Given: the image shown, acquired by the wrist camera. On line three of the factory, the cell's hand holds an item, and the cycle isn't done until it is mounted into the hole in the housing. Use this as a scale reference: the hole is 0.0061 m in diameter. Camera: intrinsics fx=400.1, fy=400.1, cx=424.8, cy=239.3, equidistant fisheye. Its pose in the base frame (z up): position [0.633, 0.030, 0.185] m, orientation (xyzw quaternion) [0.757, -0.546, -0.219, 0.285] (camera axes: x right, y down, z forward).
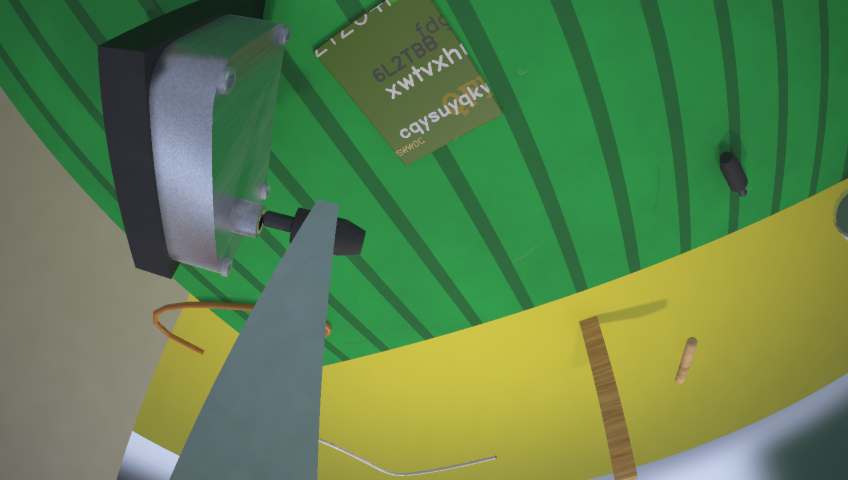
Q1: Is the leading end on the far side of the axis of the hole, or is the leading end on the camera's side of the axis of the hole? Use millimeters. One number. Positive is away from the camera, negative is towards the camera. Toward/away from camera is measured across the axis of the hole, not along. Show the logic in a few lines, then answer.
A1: Leading end at (264, 217), hole at (260, 221)
Gap along the axis ≈ 1.3 mm
Pushed straight in, it lands at (260, 216)
Its miss has a component of 1.3 px towards the camera
Scale that way ≈ 0.62 px/mm
Offset = 1.3 / 0.62 = 2.1 mm
Answer: -2.1
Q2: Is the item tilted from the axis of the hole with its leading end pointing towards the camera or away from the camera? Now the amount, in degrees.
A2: Away, 1 deg
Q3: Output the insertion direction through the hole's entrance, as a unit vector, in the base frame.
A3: [0.00, 1.00, 0.00]
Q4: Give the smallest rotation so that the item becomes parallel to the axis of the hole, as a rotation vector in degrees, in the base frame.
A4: [1, 0, -1]
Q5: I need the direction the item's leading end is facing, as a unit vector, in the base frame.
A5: [-0.01, 1.00, -0.01]
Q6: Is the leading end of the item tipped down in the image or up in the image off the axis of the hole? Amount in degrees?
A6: 0 deg
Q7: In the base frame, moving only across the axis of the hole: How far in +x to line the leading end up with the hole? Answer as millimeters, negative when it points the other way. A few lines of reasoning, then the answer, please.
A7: Move down in the image ≈ 1.7 mm, along [-0.72, 0.00, 0.69]
Move away from the camera ≈ 2.0 mm, along [-0.69, 0.00, -0.72]
x: 1.7 × -0.72 + 2.0 × -0.69 = -2.6 mm
Answer: -2.6
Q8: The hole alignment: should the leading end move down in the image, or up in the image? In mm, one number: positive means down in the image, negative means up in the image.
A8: +1.7
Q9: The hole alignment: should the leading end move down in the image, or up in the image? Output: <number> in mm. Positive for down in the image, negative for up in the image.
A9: +1.7
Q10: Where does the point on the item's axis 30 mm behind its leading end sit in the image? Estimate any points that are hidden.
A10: (349, 239)
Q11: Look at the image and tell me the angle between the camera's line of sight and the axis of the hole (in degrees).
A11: 78 deg
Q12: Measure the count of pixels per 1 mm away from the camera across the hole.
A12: 0.6
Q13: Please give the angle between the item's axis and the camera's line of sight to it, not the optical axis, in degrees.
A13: 77 deg
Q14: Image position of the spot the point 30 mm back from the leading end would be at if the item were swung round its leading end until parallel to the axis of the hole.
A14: (349, 239)
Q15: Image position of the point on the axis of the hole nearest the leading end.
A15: (264, 222)
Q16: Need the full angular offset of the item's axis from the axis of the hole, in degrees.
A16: 1 deg
